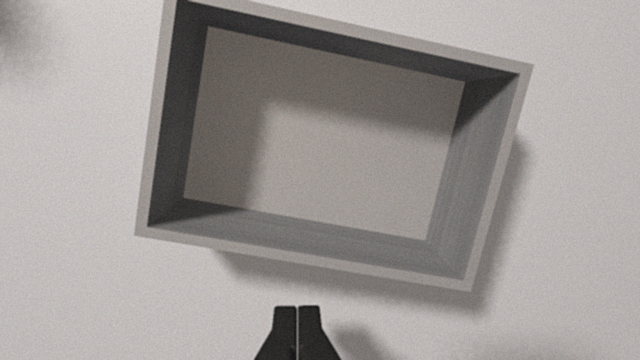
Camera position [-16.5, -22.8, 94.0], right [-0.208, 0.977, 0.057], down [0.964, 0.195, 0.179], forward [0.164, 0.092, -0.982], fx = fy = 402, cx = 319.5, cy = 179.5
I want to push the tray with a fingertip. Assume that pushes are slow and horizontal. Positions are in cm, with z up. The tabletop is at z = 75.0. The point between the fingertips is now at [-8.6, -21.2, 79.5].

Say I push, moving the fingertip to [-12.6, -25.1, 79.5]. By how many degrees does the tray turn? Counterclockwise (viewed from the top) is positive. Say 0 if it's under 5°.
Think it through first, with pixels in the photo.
The push goes from [297, 315] to [215, 199].
In the photo, it goes mostly up.
The center of mass is at [325, 143]. Projected to the push's height, it's at [330, 149].
The push's line passes left of the center of mass.
Pushing up, left of the center of mass, turns it clockwise.
Answer: -19

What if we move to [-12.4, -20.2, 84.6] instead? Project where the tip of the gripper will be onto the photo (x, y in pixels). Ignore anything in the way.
[365, 290]

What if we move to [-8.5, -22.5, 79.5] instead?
[264, 313]
